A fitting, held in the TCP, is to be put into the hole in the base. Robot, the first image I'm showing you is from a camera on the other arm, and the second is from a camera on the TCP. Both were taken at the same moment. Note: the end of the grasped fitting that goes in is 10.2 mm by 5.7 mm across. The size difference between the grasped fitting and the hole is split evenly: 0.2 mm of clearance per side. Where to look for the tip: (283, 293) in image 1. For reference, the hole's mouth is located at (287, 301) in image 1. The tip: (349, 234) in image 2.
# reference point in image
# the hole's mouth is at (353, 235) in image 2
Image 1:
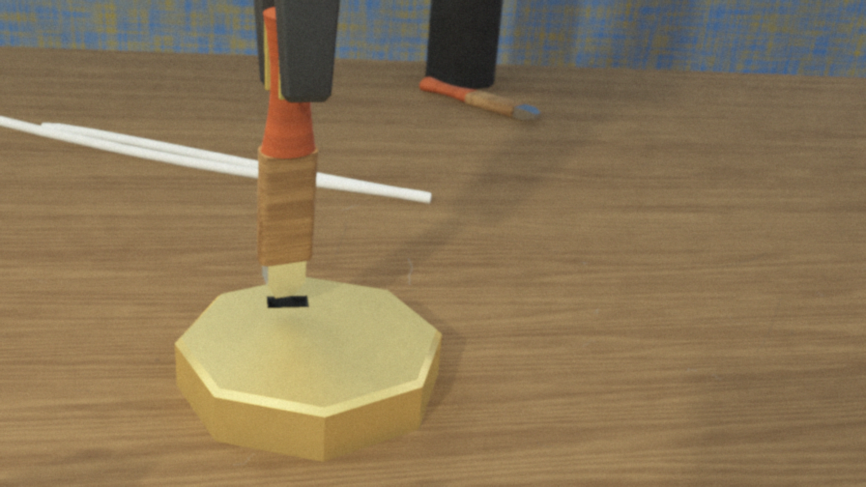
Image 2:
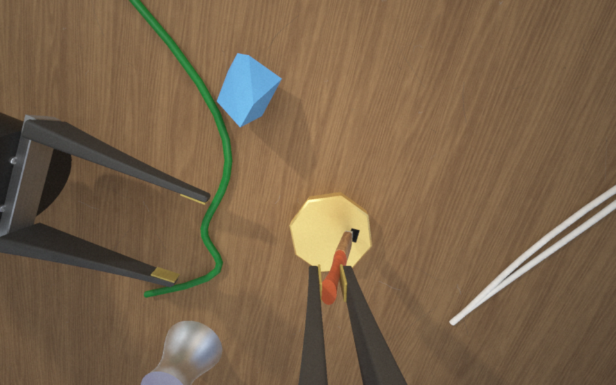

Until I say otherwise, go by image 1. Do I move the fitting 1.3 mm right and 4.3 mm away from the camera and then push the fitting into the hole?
Not yet. Tilt the fitting's rear end 11° away from the camera, pivoting on its tip. Roll it 13° clockwise, as seen from its rear end. Then make that move, and guide it straight in.

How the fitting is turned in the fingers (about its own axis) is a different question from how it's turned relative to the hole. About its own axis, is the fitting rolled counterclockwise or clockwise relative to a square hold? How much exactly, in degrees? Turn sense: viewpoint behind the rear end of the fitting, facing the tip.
0°
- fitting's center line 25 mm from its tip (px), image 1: (286, 217)
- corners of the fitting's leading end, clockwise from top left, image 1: (272, 291), (290, 289), (293, 295), (275, 298)
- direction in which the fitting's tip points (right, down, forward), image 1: [-0.13, 0.81, 0.57]
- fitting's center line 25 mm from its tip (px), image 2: (344, 247)
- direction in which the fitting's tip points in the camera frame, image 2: [0.29, -0.18, 0.94]
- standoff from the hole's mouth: 4.9 mm
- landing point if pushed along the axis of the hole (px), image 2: (349, 232)
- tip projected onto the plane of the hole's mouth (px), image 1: (283, 309)
